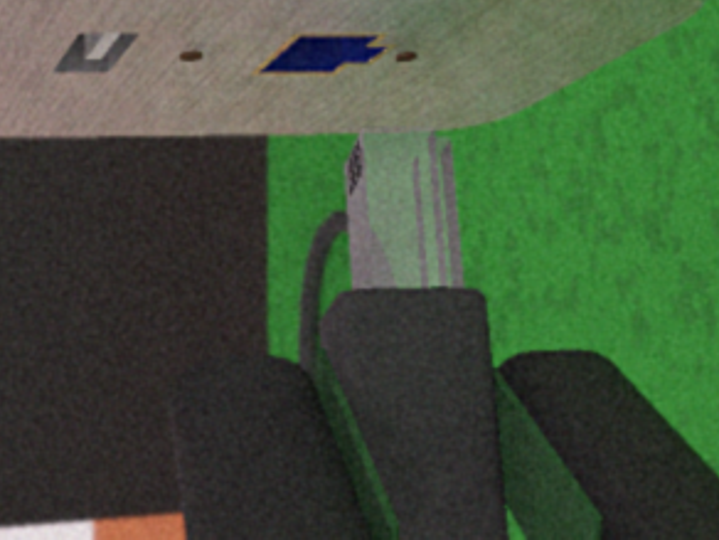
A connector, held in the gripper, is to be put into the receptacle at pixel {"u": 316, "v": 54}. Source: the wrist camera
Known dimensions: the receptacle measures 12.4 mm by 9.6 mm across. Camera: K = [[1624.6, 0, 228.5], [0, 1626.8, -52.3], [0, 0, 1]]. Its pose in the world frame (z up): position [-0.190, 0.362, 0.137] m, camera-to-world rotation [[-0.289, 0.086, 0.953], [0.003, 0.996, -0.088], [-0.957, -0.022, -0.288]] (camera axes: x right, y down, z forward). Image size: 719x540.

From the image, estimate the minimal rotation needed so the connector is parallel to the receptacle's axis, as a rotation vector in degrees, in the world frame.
[-4, -1, -4]
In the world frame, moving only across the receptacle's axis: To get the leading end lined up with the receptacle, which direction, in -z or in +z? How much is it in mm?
+z, 9 mm
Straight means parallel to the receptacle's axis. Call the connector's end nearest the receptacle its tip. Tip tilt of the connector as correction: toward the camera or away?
As correction, the tip should be tilted 5° toward the camera.
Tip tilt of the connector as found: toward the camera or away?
As found, the tip is tilted 5° away from the camera.
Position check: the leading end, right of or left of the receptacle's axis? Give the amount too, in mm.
right, 6 mm
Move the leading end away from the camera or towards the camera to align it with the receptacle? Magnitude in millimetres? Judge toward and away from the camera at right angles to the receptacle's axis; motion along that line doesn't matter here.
towards, 10 mm
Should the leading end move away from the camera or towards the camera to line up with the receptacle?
towards
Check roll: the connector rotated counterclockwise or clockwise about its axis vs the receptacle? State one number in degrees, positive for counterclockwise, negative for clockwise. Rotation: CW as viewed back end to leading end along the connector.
12
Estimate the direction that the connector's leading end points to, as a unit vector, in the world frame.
[0.32, -0.95, -0.07]
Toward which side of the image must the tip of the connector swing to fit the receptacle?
Left
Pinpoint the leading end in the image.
(387, 144)
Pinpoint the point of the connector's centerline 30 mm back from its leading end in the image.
(412, 476)
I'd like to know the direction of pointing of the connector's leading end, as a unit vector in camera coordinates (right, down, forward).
[-0.03, -0.91, 0.41]
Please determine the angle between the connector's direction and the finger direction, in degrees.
61°
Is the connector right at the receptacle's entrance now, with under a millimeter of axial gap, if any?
no
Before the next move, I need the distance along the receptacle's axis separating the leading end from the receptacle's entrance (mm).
7 mm
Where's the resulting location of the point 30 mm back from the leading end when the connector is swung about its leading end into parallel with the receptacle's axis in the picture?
(424, 478)
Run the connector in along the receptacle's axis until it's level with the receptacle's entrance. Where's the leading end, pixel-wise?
(380, 74)
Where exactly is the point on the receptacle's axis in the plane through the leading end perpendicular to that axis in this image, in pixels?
(323, 127)
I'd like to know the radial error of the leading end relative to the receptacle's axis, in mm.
11 mm
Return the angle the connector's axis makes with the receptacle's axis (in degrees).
6°
